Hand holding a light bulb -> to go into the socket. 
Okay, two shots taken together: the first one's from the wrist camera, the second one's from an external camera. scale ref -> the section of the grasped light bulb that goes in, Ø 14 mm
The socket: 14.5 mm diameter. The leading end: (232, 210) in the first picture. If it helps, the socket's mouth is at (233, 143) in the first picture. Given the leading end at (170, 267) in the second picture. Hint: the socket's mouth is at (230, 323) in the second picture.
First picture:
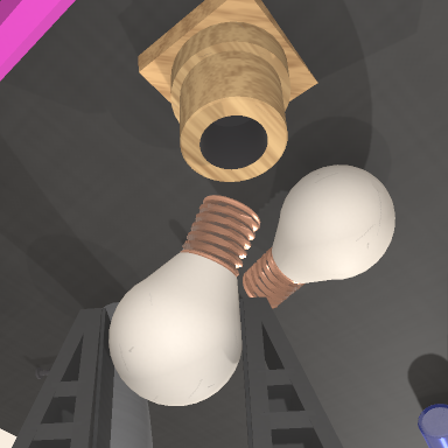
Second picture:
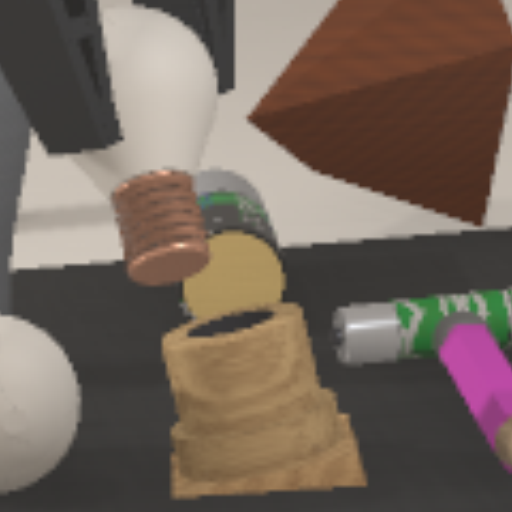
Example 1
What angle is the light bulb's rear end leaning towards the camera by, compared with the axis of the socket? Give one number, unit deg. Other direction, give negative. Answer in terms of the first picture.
-20
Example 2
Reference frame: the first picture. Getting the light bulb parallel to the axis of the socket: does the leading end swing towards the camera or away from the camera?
away
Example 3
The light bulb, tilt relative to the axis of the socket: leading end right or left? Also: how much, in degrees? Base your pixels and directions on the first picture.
26° right
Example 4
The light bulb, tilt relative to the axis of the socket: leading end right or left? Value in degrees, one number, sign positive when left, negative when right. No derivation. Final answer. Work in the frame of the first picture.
-26
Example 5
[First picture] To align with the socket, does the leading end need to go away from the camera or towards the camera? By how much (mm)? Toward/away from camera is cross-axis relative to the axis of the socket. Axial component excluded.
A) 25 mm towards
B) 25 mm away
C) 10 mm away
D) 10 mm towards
D
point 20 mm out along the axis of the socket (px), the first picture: (238, 214)
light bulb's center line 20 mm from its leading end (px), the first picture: (196, 292)
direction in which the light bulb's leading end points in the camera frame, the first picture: [0.40, -0.91, 0.10]
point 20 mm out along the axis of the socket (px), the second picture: (201, 202)
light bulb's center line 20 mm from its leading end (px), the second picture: (144, 156)
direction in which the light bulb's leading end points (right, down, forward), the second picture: [0.20, 0.93, -0.30]
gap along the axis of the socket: 10 mm
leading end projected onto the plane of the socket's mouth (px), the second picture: (184, 326)
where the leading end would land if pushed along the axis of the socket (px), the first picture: (230, 177)
